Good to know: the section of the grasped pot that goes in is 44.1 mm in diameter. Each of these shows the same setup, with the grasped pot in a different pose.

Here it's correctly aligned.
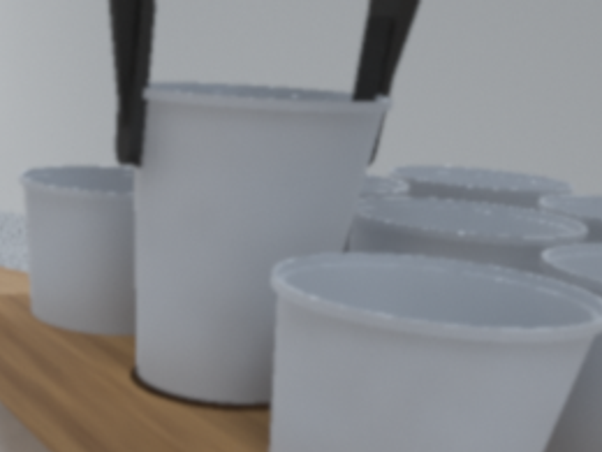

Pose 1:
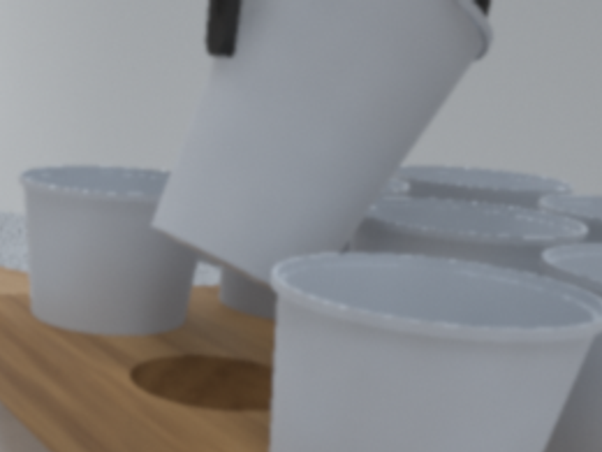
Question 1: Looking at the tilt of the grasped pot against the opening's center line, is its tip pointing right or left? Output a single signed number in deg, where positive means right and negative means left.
-21
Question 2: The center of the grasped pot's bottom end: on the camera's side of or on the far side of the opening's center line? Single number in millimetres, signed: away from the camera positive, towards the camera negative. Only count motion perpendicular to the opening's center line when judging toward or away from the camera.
+2.3
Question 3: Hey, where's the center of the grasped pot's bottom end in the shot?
[227, 265]
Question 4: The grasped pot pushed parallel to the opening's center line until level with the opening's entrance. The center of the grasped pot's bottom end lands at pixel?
[212, 377]
